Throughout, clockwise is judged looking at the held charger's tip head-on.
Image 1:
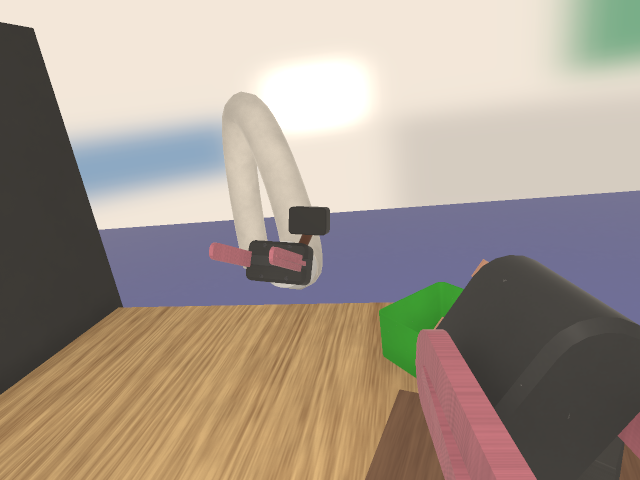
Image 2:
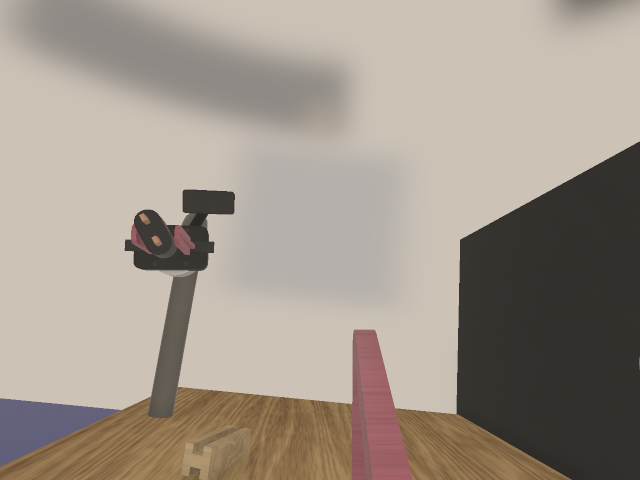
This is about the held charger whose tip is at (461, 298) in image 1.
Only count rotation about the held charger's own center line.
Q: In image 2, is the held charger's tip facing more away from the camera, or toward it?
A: toward
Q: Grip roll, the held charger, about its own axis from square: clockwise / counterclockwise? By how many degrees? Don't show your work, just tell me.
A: counterclockwise, 30 degrees
